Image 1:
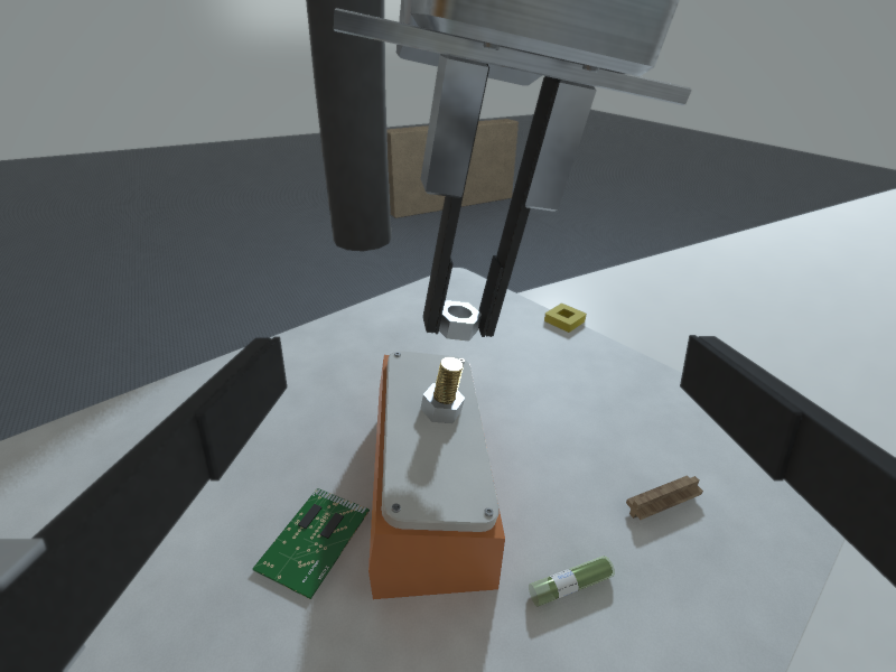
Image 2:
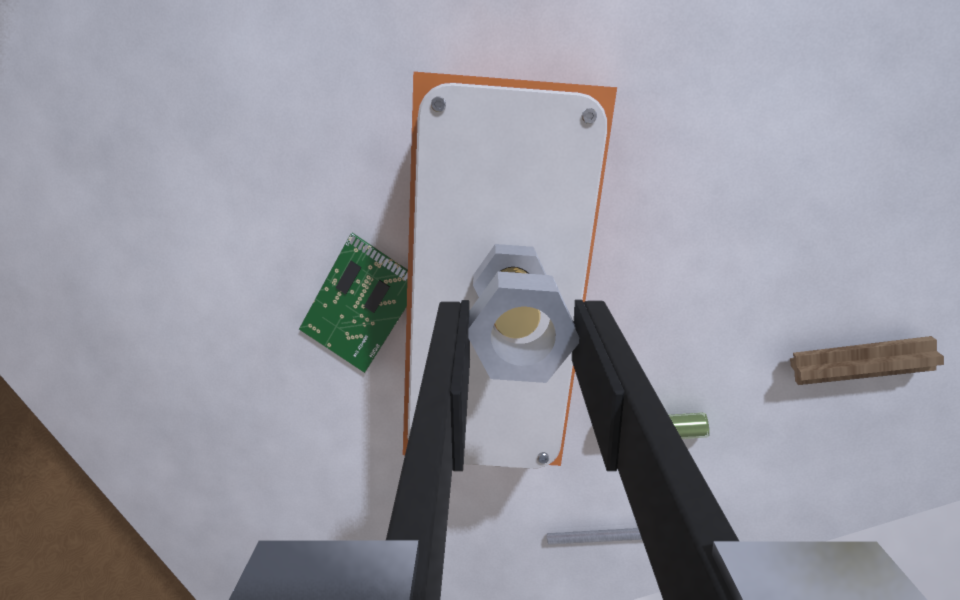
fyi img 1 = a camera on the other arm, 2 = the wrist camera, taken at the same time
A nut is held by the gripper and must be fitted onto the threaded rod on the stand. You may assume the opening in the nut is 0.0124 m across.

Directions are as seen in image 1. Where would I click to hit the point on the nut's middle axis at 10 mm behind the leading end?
[459, 312]

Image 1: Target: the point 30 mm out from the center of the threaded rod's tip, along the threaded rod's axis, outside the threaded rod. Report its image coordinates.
[464, 312]

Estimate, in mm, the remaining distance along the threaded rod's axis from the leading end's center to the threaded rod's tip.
16.2 mm

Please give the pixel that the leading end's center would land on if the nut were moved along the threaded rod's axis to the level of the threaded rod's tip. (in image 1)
[449, 355]

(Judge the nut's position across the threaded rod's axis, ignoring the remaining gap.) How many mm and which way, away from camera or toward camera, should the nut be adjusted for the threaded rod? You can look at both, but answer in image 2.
6.7 mm away from the camera.

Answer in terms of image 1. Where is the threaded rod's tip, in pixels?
[452, 363]

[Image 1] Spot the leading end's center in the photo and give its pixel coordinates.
[455, 329]

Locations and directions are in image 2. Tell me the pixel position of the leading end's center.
[520, 316]

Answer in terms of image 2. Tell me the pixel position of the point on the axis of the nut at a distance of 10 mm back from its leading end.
[523, 336]

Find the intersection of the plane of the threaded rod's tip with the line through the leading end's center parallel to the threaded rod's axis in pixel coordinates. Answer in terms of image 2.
[516, 290]

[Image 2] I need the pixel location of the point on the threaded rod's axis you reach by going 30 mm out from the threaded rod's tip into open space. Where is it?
[524, 377]

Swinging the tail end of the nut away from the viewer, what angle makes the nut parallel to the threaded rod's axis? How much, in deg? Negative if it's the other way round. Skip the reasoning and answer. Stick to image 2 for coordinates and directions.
0.0

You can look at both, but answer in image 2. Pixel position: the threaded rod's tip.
[516, 317]

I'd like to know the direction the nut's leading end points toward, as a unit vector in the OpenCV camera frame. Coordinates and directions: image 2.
[0.01, -0.35, 0.94]
